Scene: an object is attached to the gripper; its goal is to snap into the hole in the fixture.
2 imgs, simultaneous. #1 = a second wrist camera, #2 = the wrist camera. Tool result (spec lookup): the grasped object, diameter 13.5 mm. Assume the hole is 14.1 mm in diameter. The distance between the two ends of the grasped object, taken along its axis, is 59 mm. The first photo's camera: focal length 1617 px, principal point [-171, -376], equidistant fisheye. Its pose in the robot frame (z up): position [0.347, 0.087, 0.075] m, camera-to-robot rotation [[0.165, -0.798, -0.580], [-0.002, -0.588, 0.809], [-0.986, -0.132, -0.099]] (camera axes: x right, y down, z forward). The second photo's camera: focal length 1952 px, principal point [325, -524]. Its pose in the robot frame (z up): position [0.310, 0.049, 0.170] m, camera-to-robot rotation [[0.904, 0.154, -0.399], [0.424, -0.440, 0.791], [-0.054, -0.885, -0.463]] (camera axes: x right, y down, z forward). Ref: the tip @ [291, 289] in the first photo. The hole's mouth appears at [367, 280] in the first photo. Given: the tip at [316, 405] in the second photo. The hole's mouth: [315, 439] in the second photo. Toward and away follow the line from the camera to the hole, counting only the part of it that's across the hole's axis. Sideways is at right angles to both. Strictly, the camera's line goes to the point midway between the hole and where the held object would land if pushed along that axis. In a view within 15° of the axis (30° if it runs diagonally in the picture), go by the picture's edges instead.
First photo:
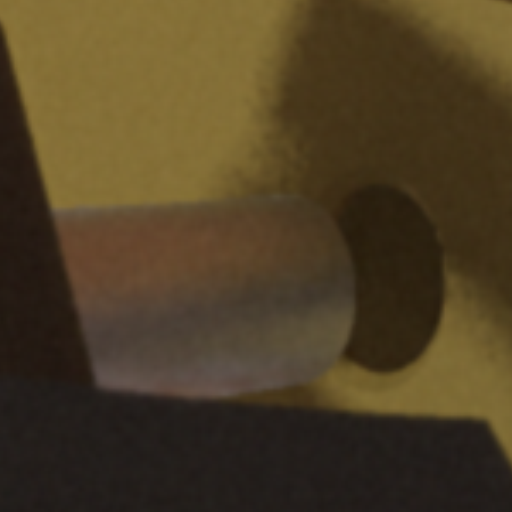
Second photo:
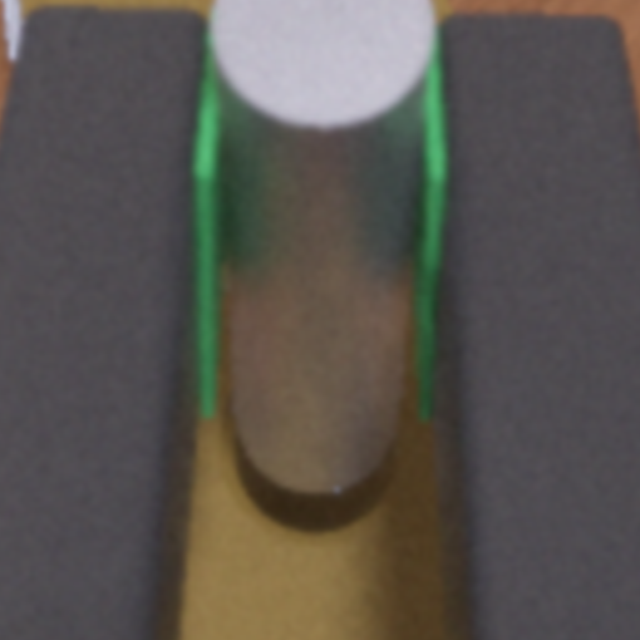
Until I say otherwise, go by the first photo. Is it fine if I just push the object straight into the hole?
Yes. It's lined up and straight, so push it straight in.
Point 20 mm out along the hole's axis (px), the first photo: [139, 306]
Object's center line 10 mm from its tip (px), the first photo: [174, 302]
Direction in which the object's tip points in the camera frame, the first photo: [0.92, 0.13, 0.38]
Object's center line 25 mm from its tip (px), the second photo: [318, 271]
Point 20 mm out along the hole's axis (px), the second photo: [316, 341]
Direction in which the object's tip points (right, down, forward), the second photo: [-0.01, 0.72, 0.69]
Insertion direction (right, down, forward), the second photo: [-0.01, 0.72, 0.69]
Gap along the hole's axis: 7.2 mm
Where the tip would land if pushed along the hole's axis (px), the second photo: [316, 439]
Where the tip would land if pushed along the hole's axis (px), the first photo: [367, 279]
